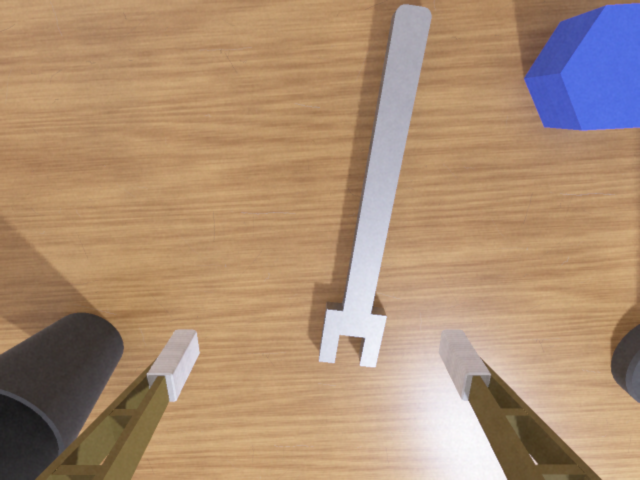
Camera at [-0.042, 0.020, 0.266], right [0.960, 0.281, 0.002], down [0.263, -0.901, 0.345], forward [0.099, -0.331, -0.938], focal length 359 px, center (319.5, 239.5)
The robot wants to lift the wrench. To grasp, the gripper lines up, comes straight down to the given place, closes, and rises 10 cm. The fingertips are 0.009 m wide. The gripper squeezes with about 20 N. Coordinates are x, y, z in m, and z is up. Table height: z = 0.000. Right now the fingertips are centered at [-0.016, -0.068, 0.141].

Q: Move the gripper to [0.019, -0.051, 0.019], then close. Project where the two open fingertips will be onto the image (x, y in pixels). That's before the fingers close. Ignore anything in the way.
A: [303, 231] and [440, 231]

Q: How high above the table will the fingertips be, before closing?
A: 0.019 m

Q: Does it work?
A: No.
